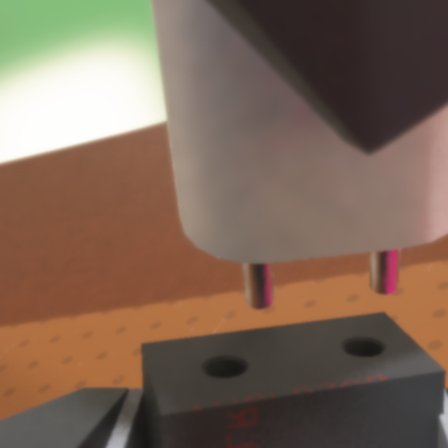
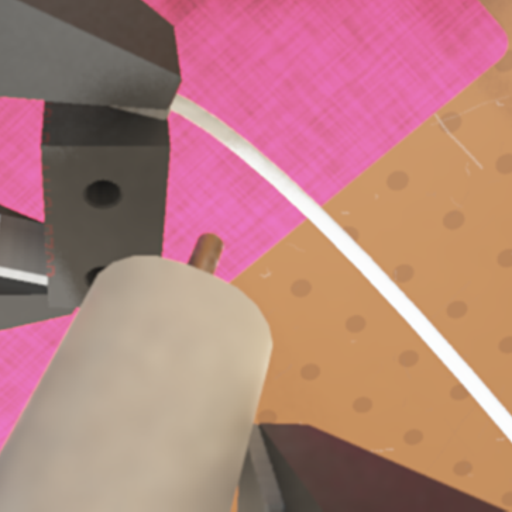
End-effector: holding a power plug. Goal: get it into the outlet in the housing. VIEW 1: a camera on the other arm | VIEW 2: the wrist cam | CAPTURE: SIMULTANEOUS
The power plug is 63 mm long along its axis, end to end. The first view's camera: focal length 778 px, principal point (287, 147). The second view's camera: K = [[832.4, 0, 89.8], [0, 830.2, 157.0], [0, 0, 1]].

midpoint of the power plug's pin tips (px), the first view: (322, 294)
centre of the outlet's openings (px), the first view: (295, 356)
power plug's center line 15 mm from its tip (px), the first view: (321, 216)
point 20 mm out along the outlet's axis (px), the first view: (296, 209)
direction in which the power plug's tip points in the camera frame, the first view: [0.03, 0.84, 0.55]
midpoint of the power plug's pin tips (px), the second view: (195, 285)
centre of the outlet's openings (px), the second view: (102, 238)
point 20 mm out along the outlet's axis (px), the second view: (102, 342)
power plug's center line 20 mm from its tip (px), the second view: (160, 370)
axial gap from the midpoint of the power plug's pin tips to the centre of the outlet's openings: 1.5 mm
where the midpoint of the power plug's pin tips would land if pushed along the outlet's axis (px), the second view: (194, 277)
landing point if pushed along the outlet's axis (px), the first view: (322, 303)
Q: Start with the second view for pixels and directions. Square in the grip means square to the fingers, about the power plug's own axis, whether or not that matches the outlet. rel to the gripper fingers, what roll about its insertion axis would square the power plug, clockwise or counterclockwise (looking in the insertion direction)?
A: counterclockwise
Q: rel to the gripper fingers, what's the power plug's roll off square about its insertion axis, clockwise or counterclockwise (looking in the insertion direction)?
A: clockwise
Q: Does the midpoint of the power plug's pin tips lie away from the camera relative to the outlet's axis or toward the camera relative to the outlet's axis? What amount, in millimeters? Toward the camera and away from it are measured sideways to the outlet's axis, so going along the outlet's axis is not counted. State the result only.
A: 10.3 mm away
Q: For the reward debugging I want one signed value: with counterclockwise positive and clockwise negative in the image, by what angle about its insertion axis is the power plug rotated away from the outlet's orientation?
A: -10°
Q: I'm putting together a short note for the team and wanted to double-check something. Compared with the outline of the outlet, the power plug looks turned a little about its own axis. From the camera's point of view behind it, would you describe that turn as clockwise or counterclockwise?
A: Clockwise
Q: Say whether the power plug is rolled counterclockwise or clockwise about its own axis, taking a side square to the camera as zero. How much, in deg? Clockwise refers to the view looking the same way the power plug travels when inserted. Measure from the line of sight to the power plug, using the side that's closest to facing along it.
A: 1° counterclockwise
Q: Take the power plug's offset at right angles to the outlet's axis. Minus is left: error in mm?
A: 14.3 mm
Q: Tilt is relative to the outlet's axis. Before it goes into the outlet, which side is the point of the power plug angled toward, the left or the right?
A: It's angled toward the right.
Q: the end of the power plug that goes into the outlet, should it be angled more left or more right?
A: left
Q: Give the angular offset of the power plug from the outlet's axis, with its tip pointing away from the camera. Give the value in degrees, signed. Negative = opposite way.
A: 10
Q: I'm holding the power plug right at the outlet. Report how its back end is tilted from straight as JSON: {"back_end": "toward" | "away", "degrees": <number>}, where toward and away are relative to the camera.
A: {"back_end": "toward", "degrees": 10}
